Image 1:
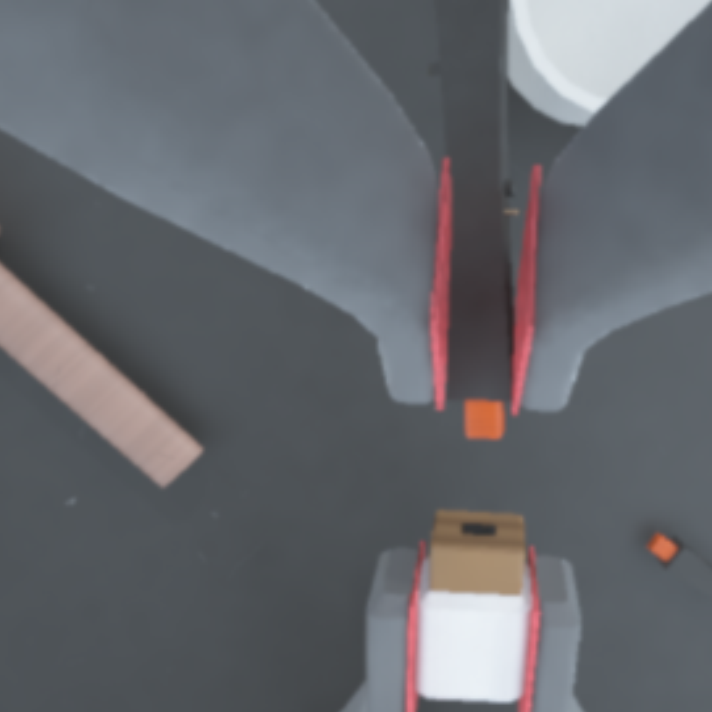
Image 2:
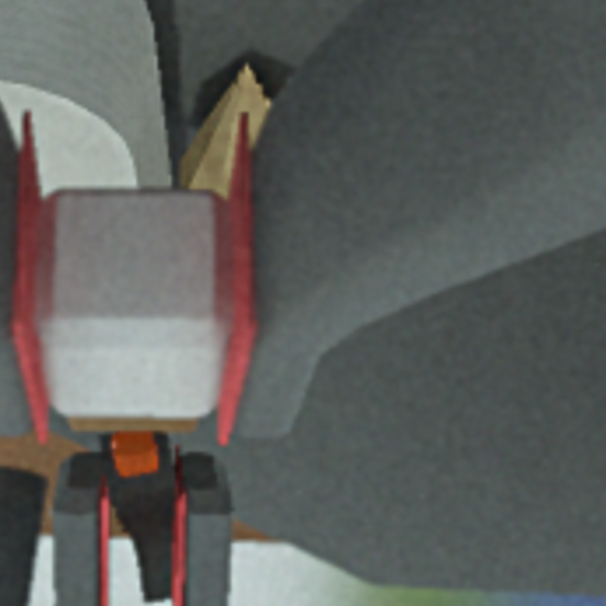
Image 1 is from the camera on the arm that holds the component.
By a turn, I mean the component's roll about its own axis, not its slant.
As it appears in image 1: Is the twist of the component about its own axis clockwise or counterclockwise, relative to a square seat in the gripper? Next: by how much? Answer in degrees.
8.3° clockwise
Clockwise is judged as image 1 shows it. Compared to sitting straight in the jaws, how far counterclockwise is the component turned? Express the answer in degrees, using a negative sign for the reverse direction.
-8.3
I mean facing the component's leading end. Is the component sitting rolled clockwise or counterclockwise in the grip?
counterclockwise
